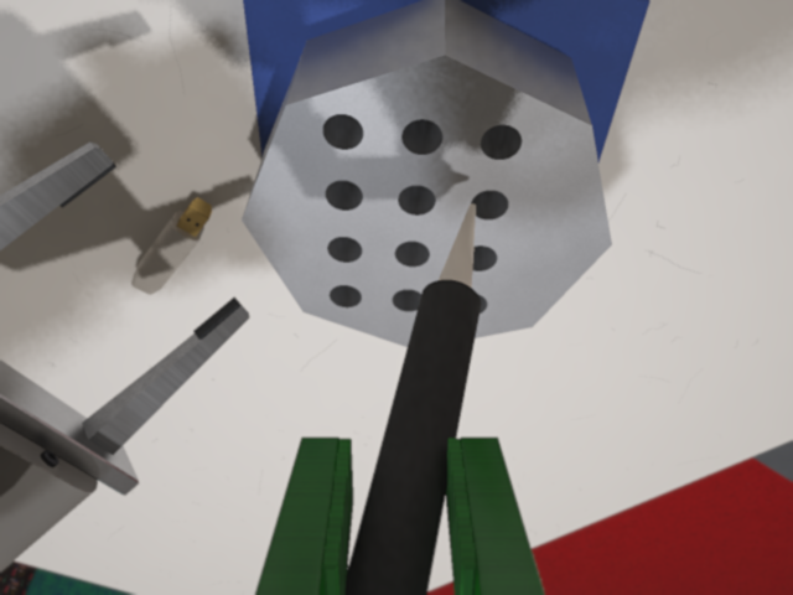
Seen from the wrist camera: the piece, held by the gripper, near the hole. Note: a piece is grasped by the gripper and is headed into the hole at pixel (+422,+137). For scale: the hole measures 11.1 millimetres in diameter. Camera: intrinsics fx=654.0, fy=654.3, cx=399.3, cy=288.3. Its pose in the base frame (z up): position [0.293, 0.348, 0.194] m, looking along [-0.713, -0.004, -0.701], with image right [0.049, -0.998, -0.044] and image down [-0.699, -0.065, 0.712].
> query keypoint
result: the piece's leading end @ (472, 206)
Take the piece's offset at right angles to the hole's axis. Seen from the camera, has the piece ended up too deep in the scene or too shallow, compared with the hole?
Too deep
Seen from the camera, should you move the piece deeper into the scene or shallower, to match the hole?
Shallower
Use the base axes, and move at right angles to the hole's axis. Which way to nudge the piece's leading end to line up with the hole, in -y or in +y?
+y
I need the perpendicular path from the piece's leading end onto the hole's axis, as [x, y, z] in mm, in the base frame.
[12.8, 14.8, 0.0]
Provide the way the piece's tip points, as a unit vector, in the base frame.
[0.07, -0.17, -0.98]
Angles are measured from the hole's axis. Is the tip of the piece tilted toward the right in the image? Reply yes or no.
yes
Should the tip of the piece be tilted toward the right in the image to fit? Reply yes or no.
no
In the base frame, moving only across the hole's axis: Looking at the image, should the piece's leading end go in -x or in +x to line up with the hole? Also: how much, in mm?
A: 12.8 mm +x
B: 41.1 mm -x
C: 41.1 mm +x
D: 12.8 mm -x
A
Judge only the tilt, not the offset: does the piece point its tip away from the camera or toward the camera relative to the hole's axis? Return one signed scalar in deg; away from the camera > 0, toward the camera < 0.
-3
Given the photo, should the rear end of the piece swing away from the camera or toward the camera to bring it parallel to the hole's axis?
Toward
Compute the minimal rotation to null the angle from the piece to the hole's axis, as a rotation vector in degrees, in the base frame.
[10, 4, 0]
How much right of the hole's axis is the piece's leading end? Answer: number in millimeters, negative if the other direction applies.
13.3
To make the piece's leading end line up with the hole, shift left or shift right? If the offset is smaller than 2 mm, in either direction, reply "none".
Left
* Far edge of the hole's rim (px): (422, 155)
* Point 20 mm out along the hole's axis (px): (420, 181)
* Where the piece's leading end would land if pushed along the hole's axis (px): (471, 180)
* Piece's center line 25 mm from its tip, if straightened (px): (476, 270)
